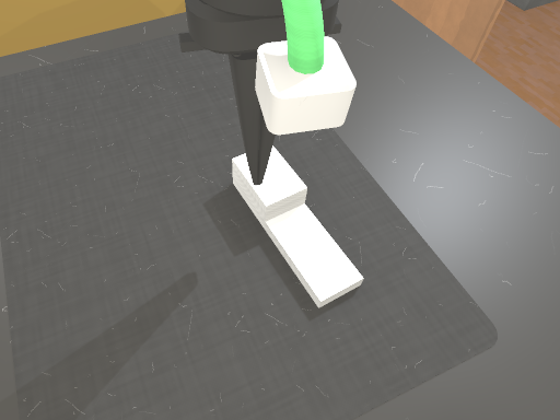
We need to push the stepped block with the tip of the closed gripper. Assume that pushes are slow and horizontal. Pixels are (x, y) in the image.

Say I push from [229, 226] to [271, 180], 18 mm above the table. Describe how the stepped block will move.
It slides, and turns clockwise by about 25° (seen from above).
